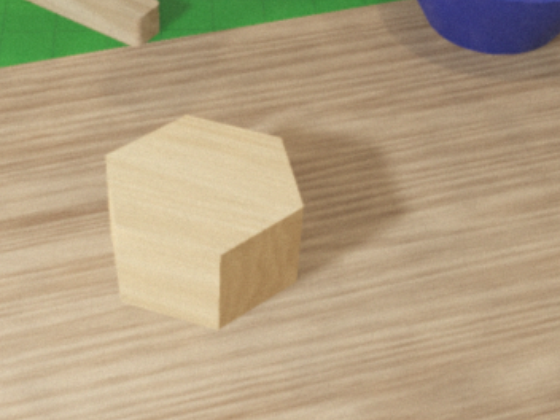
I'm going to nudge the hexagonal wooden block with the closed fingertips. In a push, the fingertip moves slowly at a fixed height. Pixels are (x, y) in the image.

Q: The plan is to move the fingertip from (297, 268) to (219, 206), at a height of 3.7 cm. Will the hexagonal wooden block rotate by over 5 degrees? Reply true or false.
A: false

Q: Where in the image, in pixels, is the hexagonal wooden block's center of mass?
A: (201, 218)
